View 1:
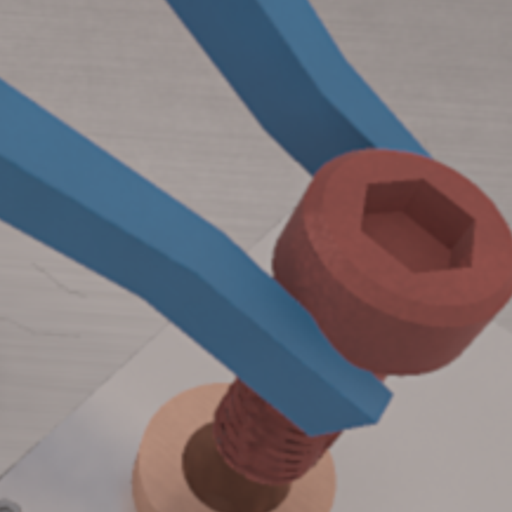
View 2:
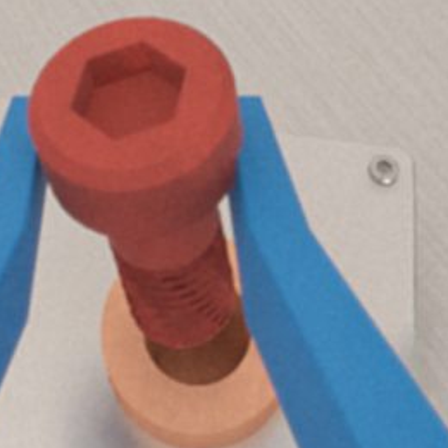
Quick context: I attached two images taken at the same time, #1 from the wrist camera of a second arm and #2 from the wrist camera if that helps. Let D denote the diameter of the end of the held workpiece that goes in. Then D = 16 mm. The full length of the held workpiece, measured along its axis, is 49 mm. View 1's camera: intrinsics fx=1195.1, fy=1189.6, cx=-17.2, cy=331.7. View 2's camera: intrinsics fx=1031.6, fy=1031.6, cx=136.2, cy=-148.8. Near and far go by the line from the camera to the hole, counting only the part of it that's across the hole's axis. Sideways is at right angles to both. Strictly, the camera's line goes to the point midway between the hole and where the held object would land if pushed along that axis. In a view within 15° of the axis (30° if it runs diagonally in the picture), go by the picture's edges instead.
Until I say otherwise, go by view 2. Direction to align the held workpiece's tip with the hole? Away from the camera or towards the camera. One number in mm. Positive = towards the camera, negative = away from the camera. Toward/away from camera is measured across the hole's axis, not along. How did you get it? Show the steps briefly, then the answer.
View 2: bottom at (182, 296), hole at (196, 327)
View 1: bottom at (263, 437), hole at (237, 467)
Let g be the gap along the axis, d the offset away from view 2's camera, and s the offset to the right in view 2
s ≈ -1.7 mm
In view 2 it looks 4.2 mm out along the axis: 0.35 g + 0.94 d + 0.01 s = 4.2
In view 1 it looks 5.4 mm out along the axis: 0.49 g - 0.04 d - 0.87 s = 5.4
Solving: g = 8.1 mm, d = 1.5 mm
=> 1.5

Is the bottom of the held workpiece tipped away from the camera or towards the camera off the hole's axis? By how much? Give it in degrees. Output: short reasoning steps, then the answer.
If it were straight, the held workpiece would be seen about 22° from end-on
It's seen about 28° from end-on
Its top leans 28 - 22 = 6° away from the camera, so its bottom points towards the camera
=> 6° towards

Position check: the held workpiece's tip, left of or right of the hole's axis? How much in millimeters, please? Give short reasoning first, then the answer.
Bottom at (182, 296), hole at (196, 327)
Gap along the axis ≈ 8.2 mm
Pushed straight in, it lands at (184, 318)
Its miss has a component of 11.4 px left
Scale that way ≈ 6.62 px/mm
Offset = 11.4 / 6.62 = 1.7 mm
=> 1.7 mm left

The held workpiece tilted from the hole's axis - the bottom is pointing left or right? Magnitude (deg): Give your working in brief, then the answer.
Bottom at (182, 296)
30 mm back along its center line: (152, 180)
If it were straight, that would be at (172, 199)
The difference has a component of 18.6 px left
At about 7.89 px/mm, that's 18.6 / 7.89 = 2.4 mm
Its top leans asin(2.4 / 30) = 5° that way, so its bottom points right
=> 5° right
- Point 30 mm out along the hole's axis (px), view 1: (285, 362)
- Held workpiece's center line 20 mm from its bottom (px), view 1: (317, 364)
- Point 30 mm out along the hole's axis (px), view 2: (189, 239)
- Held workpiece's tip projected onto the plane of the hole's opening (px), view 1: (251, 463)
